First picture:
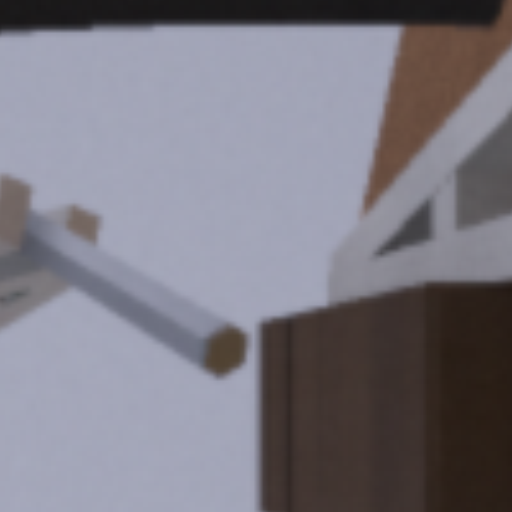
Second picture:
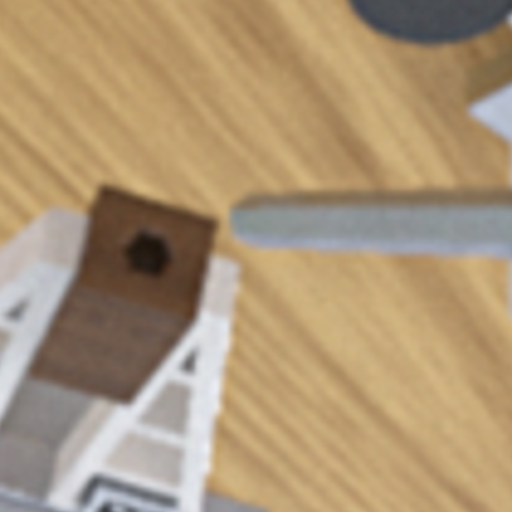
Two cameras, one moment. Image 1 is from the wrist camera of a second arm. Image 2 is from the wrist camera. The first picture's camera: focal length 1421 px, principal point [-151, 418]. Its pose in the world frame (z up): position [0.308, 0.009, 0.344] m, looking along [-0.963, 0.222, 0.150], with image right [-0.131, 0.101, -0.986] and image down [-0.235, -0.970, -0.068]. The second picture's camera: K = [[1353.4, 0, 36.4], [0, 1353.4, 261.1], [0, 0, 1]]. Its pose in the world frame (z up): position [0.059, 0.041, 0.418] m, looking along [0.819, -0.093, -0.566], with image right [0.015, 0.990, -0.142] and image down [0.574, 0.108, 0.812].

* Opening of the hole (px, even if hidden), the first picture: [348, 418]
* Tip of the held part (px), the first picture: [226, 352]
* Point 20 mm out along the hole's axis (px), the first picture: [273, 418]
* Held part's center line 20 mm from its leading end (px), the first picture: [123, 290]
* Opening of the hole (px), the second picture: [149, 251]
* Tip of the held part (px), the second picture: [248, 219]
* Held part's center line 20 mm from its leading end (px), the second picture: [373, 221]
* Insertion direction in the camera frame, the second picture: [-0.18, 0.41, 0.89]
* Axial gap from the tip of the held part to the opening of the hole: 2.12 cm
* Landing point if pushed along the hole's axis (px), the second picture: [191, 296]
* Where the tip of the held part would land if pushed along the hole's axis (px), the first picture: [296, 340]
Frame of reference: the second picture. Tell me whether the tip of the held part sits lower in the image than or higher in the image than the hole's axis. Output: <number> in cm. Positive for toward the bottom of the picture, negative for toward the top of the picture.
+0.55
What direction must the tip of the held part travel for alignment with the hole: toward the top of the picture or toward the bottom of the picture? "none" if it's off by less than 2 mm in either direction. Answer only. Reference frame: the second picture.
Up
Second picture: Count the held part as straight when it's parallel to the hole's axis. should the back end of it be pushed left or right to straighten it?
left
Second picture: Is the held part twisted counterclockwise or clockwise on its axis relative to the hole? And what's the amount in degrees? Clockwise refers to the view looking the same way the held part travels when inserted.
2° clockwise
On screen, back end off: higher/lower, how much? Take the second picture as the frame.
Lower, 24°
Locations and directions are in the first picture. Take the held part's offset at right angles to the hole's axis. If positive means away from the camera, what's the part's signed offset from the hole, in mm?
-3.6 mm
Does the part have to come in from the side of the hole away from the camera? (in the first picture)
No
